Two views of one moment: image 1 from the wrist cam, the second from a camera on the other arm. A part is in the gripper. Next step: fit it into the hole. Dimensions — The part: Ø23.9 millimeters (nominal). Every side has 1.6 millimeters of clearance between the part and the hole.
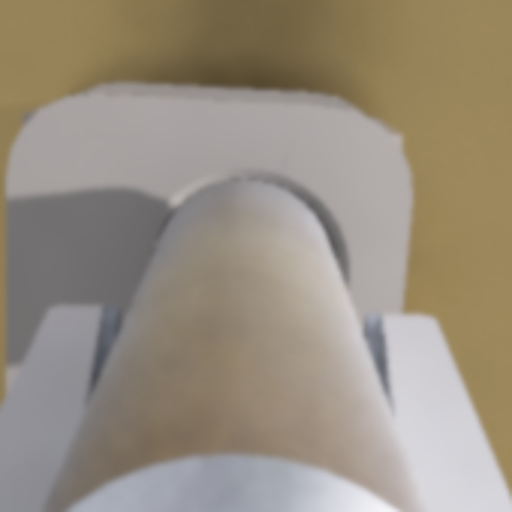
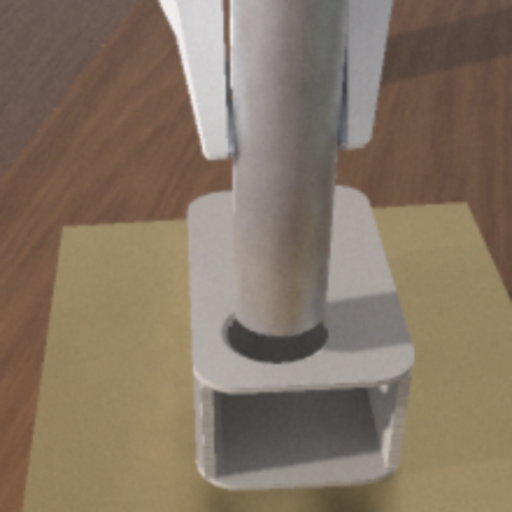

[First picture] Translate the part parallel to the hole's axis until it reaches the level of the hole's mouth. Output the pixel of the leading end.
[244, 255]
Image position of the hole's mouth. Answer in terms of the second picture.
[277, 330]
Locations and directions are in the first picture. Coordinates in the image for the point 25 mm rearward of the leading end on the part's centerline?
[242, 307]
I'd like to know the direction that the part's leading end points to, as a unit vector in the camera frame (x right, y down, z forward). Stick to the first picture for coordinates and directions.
[0.01, -0.26, 0.97]
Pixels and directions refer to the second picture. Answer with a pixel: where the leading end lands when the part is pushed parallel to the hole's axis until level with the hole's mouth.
[278, 336]
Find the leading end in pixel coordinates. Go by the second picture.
[279, 315]
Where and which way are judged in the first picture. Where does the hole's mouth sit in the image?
[244, 273]
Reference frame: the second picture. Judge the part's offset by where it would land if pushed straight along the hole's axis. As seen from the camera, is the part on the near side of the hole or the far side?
near
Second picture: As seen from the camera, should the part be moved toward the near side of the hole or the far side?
far
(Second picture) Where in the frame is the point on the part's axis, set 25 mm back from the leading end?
[282, 227]
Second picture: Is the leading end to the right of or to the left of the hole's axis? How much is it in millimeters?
0 mm
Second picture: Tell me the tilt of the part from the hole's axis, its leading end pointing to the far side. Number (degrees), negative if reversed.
0
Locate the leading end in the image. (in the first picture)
[243, 264]
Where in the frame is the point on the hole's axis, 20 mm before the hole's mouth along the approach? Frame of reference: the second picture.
[279, 263]
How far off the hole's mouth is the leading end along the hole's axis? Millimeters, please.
6 mm
